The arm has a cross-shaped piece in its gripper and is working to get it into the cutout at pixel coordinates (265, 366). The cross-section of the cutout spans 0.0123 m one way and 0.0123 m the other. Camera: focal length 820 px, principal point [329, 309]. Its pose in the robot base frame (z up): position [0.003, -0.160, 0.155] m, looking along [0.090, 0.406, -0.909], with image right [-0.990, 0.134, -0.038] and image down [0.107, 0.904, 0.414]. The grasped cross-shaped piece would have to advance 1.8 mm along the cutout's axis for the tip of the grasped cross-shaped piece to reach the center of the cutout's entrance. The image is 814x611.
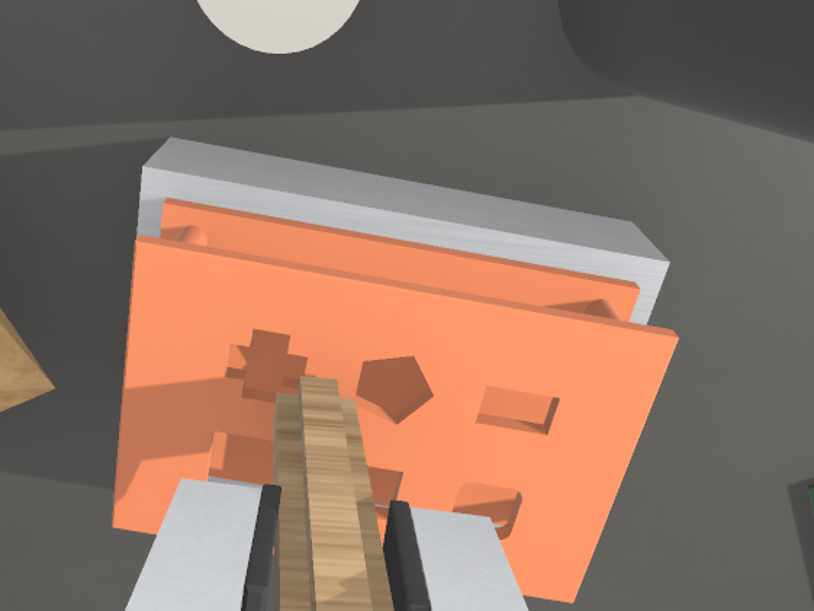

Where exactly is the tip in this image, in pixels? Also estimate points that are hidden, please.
[313, 409]
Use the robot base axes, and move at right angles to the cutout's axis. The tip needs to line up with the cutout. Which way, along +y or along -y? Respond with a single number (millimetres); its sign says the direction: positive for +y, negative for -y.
-7.4
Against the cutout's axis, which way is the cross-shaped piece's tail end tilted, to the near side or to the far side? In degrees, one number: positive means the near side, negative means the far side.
+1
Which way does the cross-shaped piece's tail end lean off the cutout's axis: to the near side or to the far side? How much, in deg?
1 degree to the near side
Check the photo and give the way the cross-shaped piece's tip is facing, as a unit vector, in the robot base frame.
[0.10, -0.01, -0.99]
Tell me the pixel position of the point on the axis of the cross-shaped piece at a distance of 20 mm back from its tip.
[320, 487]
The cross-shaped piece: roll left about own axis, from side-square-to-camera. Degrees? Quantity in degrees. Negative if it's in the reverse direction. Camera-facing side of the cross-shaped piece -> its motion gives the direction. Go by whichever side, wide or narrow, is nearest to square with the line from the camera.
-12
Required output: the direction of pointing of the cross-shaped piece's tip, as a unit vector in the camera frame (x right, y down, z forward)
[-0.07, -0.41, 0.91]
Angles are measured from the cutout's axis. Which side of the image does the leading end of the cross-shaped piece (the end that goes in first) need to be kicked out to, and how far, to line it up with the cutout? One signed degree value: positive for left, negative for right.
-6°
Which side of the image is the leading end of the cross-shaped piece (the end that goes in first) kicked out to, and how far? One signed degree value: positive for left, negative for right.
6°
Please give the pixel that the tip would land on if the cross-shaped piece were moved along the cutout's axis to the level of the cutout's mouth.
[314, 403]
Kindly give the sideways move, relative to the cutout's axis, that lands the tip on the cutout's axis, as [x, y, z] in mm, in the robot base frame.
[6.6, -7.4, 0.0]
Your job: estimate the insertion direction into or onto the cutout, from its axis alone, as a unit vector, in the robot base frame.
[0.00, 0.00, -1.00]
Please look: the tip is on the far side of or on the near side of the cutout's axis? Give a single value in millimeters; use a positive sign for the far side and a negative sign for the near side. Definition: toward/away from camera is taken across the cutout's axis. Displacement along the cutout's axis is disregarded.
+5.1
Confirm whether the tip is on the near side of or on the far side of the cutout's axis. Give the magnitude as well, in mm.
5.1 mm to the far side
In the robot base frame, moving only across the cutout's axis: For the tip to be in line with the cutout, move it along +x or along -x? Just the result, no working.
+x
